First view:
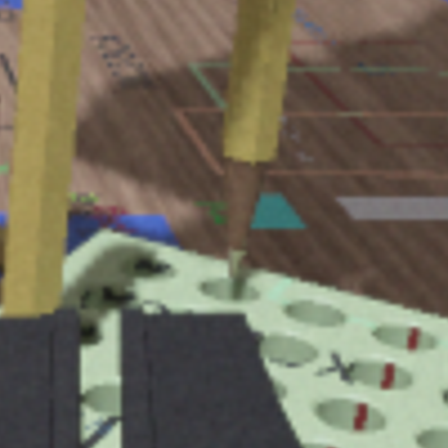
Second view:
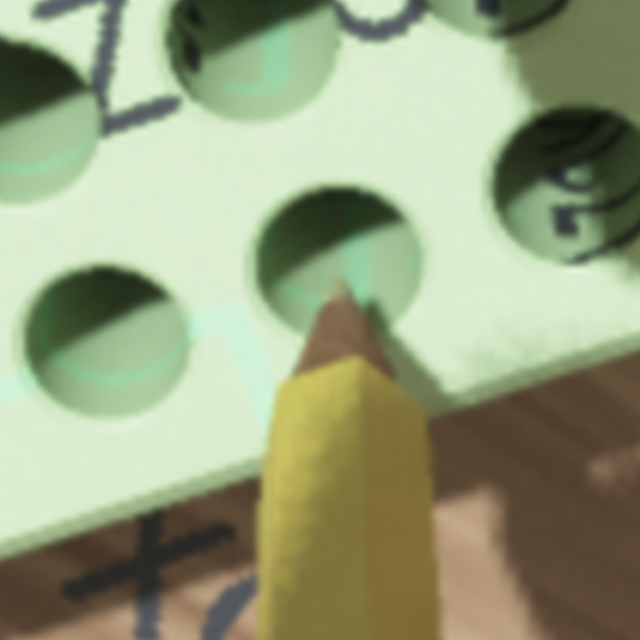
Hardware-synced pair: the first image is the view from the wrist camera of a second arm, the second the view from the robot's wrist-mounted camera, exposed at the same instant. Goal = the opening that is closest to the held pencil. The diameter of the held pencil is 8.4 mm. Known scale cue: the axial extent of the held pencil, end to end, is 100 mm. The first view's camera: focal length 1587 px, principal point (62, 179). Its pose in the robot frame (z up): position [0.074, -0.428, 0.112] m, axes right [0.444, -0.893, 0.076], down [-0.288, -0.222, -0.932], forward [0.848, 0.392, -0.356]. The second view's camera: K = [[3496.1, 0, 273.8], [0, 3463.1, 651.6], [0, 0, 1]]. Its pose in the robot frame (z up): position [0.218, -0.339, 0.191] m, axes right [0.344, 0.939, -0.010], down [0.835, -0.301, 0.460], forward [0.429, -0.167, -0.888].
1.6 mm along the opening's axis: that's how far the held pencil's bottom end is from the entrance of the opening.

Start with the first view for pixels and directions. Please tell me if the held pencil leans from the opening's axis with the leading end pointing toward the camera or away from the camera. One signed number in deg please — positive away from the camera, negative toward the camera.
0
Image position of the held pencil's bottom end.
(232, 277)
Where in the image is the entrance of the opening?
(230, 287)
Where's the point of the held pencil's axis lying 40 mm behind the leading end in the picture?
(264, 18)
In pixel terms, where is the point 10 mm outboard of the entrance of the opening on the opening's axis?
(237, 226)
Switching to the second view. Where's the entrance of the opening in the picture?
(339, 269)
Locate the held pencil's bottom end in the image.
(340, 284)
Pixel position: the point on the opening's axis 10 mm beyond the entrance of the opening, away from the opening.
(340, 340)
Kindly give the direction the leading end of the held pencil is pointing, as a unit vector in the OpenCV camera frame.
[0.01, -0.46, 0.89]
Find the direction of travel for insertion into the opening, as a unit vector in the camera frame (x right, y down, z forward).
[0.01, -0.46, 0.89]
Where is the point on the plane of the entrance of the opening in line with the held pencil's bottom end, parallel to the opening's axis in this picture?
(340, 274)
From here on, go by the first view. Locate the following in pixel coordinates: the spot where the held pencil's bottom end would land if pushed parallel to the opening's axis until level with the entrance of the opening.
(230, 287)
